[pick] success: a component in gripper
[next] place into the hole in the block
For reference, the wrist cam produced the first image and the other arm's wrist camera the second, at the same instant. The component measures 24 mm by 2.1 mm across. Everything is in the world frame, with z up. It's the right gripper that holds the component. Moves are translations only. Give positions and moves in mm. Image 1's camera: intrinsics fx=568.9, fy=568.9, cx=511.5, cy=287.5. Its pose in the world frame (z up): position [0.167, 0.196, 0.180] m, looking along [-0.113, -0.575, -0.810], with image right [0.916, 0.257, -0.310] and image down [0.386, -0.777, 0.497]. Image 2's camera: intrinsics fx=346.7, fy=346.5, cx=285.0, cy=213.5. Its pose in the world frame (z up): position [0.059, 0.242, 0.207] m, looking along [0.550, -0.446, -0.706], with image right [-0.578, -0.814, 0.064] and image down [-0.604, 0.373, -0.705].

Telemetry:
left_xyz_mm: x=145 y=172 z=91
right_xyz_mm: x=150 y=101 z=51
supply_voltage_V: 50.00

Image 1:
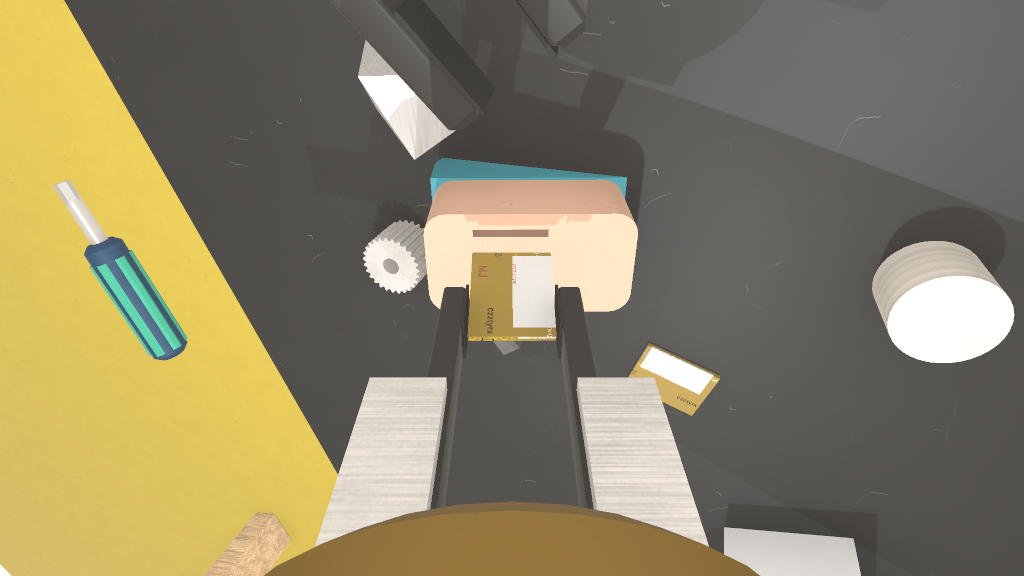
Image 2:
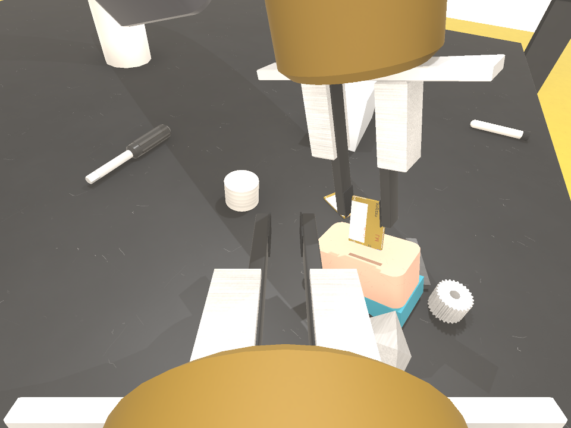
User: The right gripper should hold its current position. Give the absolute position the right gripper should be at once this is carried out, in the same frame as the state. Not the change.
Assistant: x=150 y=101 z=51
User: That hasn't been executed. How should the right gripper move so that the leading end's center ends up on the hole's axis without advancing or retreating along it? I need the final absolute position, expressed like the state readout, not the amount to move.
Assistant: x=149 y=103 z=51
